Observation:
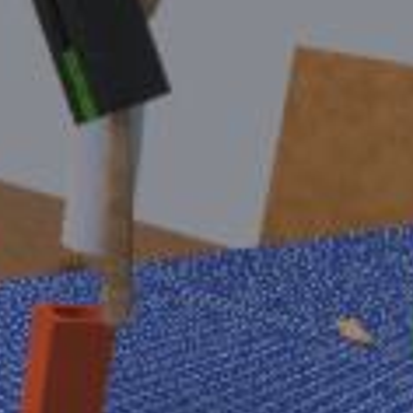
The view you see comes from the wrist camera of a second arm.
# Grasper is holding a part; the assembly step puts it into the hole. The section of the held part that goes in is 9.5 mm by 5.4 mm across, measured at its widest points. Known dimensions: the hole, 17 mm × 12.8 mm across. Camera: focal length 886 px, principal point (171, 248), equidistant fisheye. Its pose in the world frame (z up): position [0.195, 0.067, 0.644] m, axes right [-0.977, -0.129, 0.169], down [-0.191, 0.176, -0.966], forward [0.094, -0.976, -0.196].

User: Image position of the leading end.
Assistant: (116, 327)

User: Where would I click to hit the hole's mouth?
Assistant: (75, 312)

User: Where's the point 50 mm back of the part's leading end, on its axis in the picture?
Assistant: (118, 165)

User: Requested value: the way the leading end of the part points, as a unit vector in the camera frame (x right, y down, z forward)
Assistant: [-0.01, 1.00, -0.05]

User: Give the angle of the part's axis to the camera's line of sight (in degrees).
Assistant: 87°

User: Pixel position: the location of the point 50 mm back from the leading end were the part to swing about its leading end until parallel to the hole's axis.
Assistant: (143, 167)

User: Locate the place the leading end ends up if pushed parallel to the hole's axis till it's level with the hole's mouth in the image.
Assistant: (116, 329)

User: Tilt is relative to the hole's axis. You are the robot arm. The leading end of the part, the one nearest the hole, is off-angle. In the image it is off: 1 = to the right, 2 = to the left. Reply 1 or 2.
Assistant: 1

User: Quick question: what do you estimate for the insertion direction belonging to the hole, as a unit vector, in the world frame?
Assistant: [0.00, 0.00, -1.00]

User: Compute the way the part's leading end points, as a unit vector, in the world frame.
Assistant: [-0.18, 0.22, -0.96]

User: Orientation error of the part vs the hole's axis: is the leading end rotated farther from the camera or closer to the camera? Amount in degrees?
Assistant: Closer, 15°

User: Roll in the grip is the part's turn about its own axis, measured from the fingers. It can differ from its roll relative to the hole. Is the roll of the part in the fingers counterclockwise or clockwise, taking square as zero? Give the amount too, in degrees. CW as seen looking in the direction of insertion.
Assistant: Hard to tell from this view: somewhere between 35° clockwise and 18° counterclockwise. I'd look again from closer, or from another side.

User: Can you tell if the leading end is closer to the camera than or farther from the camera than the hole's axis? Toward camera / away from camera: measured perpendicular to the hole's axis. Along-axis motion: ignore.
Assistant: Closer

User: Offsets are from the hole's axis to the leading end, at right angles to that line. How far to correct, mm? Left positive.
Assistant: 13 mm

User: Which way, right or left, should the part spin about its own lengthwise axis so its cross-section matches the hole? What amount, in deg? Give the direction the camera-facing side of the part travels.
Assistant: Hard to tell from this view: probably between 3° right and 56° right. A closer look or another angle would help.

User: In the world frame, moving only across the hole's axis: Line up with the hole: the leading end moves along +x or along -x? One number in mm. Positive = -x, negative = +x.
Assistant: -15

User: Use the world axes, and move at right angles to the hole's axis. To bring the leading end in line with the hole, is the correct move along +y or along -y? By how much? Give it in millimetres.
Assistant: Can't tell exactly from this view: somewhere between 13 mm -y and 1 mm +y. I'd look again from closer, or from another side.
